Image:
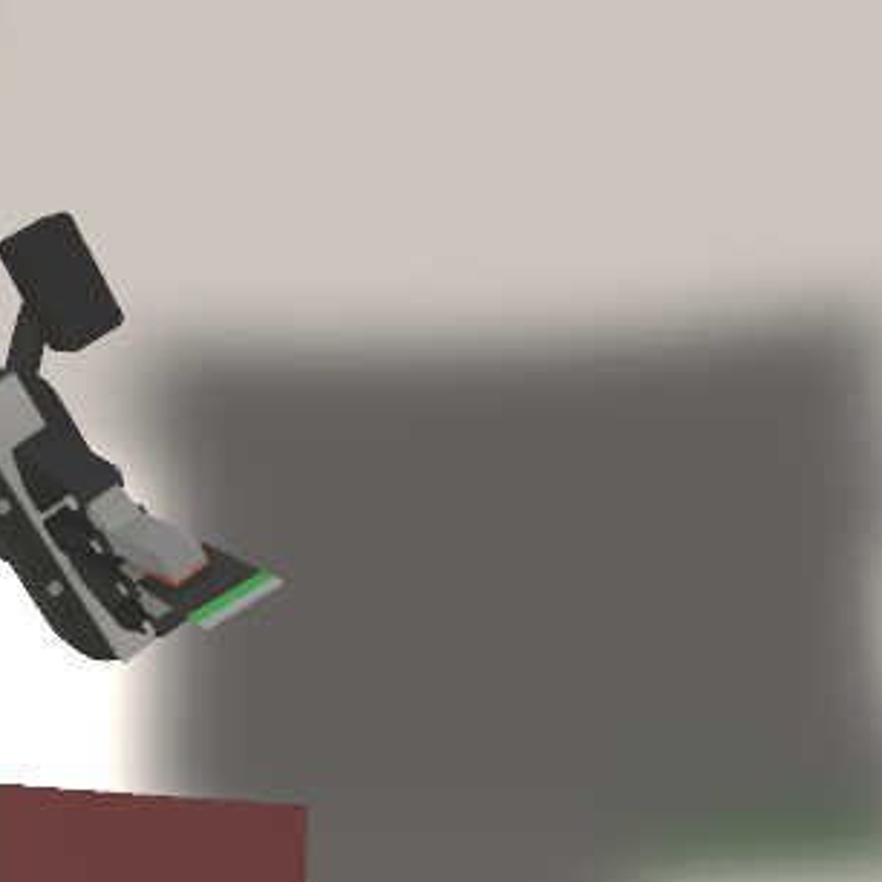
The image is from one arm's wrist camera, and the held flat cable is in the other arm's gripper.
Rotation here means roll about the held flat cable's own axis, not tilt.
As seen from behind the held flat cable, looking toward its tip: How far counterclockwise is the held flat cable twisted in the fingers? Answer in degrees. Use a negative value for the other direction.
6

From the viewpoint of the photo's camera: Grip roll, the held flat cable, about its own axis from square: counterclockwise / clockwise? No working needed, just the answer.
Clockwise
